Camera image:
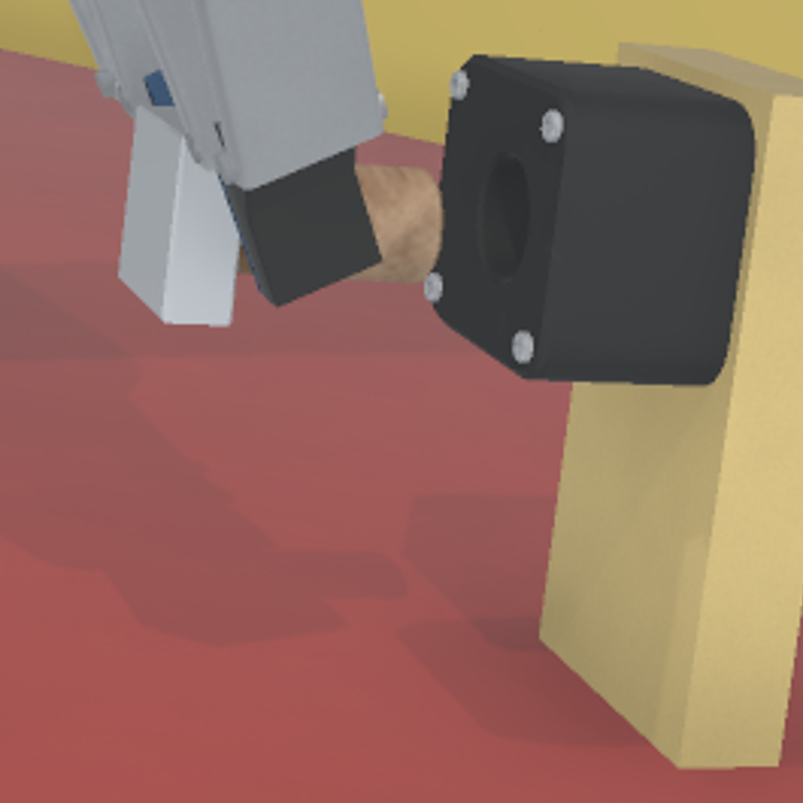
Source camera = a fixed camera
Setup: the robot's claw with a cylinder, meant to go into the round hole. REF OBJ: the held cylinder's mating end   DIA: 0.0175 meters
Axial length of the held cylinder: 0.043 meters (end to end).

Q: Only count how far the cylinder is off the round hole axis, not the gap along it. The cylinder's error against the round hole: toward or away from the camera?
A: Away
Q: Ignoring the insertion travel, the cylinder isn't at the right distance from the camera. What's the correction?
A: Bring it closer to the camera.
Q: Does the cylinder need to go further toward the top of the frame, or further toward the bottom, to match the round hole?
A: Further toward the top
